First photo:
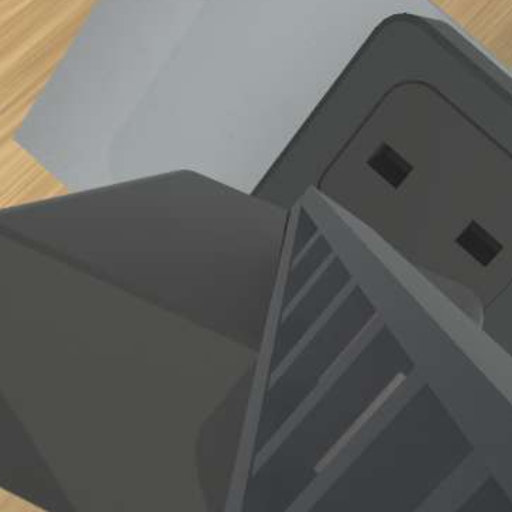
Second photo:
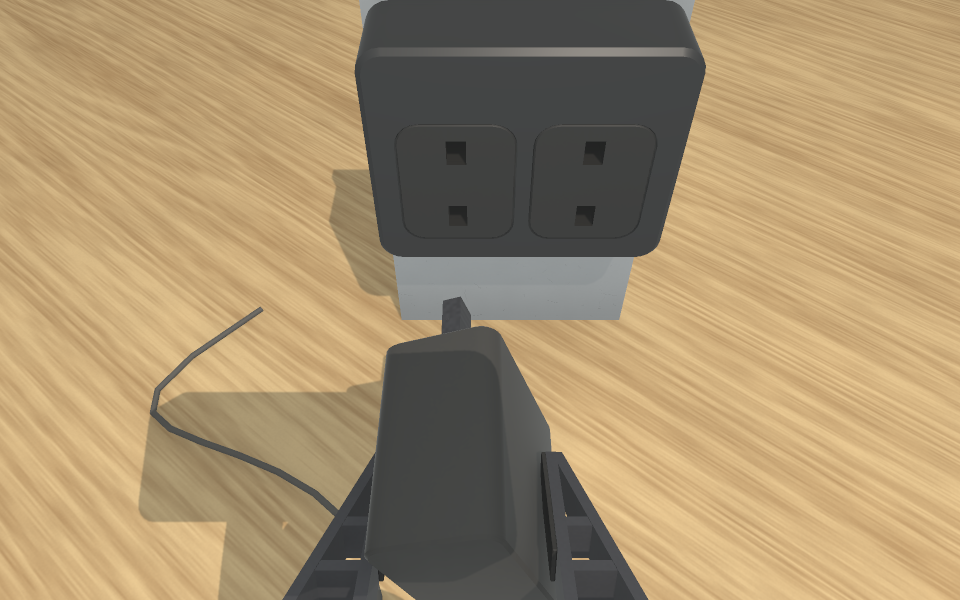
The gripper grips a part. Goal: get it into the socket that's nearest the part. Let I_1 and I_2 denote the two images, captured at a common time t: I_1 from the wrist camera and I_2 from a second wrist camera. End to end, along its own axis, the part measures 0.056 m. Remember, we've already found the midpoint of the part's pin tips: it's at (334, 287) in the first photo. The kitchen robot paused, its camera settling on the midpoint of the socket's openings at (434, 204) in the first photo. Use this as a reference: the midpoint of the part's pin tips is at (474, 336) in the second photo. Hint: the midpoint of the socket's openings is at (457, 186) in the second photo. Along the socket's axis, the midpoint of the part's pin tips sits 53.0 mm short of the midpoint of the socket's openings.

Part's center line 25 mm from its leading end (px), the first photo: (266, 334)
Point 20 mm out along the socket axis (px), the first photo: (409, 220)
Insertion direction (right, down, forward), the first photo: [0.28, -0.23, 0.93]
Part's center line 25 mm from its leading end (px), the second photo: (473, 434)
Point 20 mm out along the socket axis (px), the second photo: (455, 236)
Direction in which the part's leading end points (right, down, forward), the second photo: [0.00, -0.75, 0.66]
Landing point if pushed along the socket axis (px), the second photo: (475, 184)
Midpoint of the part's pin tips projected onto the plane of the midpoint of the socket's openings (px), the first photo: (420, 227)

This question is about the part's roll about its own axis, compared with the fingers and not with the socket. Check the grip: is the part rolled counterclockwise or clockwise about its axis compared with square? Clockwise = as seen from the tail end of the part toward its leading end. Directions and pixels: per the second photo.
Counterclockwise

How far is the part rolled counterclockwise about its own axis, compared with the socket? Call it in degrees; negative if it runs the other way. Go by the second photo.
+19

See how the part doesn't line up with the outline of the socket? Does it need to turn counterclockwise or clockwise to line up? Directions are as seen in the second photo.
clockwise

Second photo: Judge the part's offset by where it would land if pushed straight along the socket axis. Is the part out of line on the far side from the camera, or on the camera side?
On the camera side, 1 mm.

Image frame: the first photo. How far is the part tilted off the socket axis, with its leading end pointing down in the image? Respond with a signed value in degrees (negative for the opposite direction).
0
